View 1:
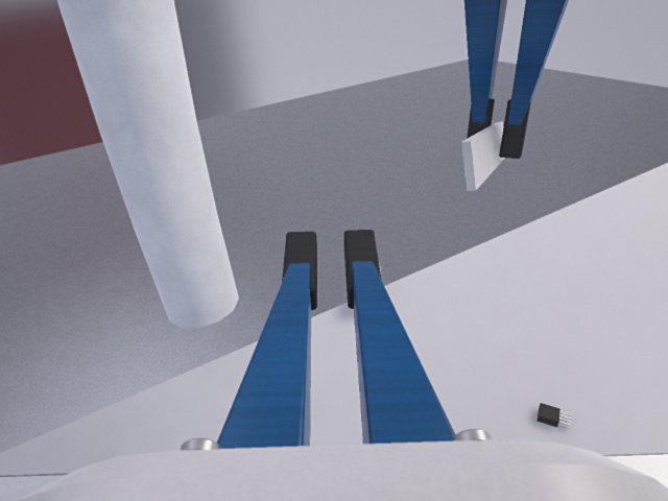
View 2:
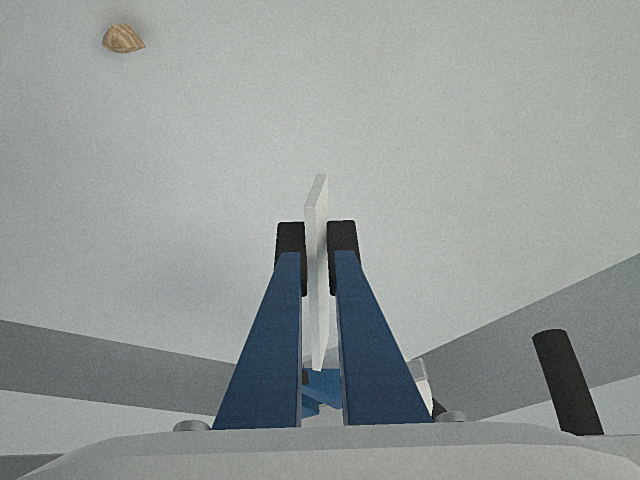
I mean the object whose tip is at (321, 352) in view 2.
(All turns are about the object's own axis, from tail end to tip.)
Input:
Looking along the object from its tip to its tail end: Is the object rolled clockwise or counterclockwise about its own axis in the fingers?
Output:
Counterclockwise

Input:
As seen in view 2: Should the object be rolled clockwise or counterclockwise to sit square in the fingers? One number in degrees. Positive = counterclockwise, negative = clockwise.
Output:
13

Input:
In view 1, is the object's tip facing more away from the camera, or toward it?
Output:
Toward
